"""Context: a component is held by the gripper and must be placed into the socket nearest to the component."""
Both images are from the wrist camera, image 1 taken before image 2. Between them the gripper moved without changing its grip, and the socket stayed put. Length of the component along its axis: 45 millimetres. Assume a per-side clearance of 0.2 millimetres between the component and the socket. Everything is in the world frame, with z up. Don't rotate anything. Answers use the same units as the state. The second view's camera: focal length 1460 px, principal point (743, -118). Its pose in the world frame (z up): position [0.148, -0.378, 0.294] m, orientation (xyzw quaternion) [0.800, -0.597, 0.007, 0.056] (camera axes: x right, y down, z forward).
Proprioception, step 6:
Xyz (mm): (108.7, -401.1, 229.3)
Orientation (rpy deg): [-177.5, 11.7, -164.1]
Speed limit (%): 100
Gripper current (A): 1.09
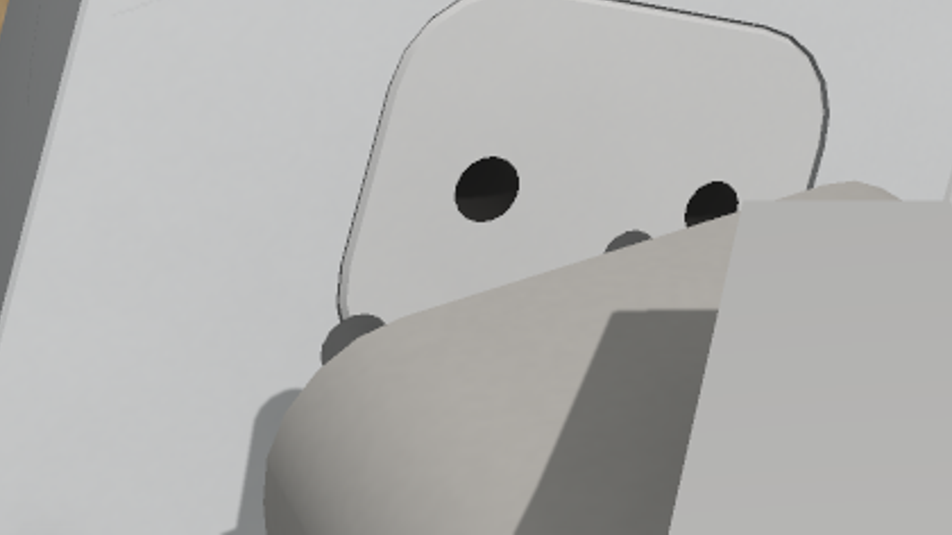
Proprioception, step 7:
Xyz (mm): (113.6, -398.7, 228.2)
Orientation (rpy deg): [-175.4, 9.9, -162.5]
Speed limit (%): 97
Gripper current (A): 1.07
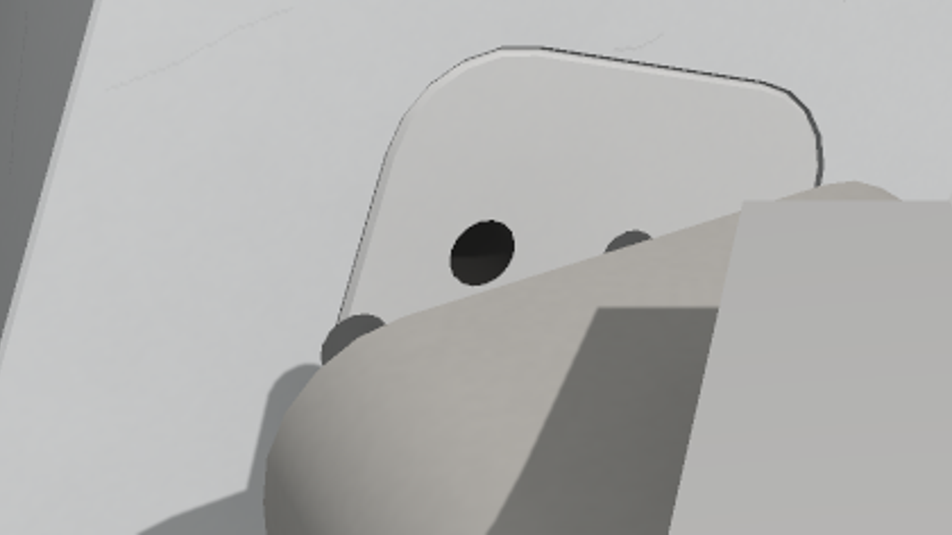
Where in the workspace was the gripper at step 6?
(108.7, -401.1, 229.3)
